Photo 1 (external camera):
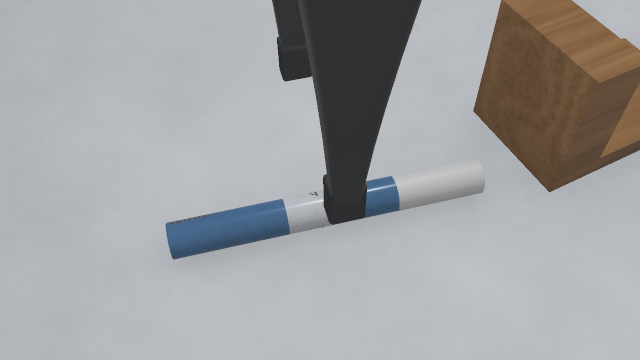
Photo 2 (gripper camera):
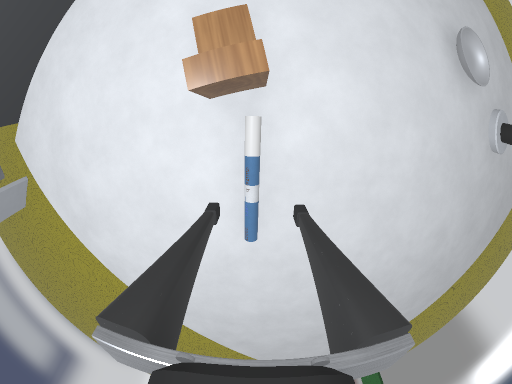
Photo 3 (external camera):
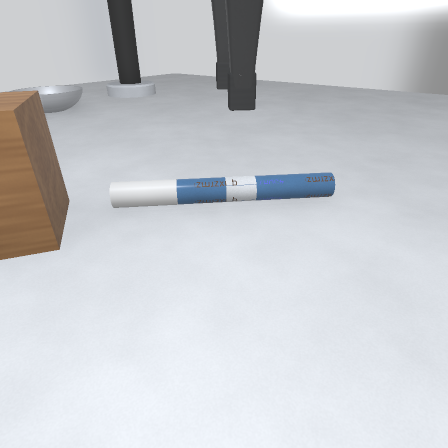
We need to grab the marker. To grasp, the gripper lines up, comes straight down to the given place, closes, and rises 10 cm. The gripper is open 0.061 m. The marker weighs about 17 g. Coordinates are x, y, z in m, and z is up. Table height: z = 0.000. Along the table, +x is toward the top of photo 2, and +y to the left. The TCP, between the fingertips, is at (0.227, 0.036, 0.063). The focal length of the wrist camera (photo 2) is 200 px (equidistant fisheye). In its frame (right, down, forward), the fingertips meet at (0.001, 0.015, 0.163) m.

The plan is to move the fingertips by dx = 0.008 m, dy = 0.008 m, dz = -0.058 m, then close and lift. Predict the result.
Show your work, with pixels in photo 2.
Open fingertips: (222, 179) and (278, 180)
Their height above the table: 0.005 m
Way in: clear.
The fingers overlap it by 0.011 m from their tips.
Width at the pads: 0.015 m
Once gripped, the pads press on it head-on.
Weight: about 17 g
Center of mass: (251, 182), 0.002 m horizontally from the middle of where it's gripped
The pads can hold that.
Answer: It's held firmly, and lifts cleanly.

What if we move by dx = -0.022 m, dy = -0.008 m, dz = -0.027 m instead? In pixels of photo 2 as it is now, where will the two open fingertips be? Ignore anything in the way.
(234, 217) and (295, 218)

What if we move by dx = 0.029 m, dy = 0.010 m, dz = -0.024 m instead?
(211, 168) and (279, 169)

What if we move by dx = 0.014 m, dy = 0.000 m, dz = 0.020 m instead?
(213, 204) and (299, 206)

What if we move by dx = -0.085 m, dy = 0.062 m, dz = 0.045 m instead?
(158, 307) and (220, 316)

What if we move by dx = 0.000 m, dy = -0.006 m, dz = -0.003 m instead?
(228, 207) and (300, 209)

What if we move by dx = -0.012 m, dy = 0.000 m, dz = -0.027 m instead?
(225, 208) and (288, 210)
